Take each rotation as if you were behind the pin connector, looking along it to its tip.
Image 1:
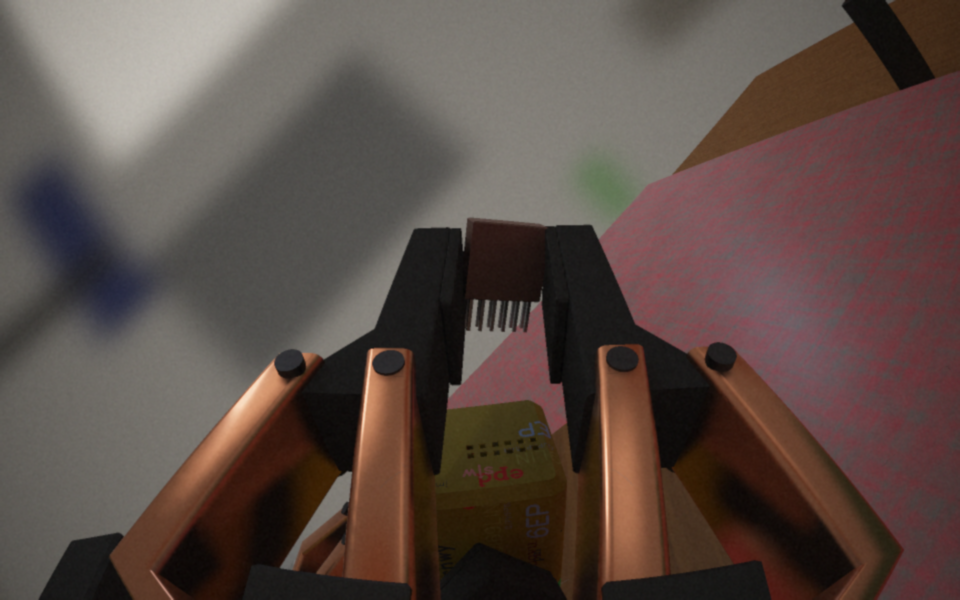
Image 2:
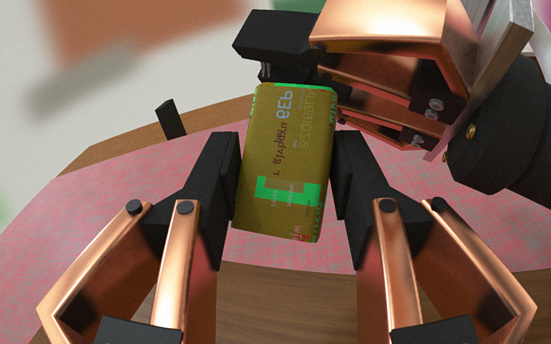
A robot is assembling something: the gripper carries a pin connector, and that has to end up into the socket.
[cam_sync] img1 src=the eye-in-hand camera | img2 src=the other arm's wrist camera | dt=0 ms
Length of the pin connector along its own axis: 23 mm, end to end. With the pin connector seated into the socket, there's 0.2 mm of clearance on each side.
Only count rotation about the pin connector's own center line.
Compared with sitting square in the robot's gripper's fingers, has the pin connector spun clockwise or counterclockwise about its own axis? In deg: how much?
15.6° counterclockwise
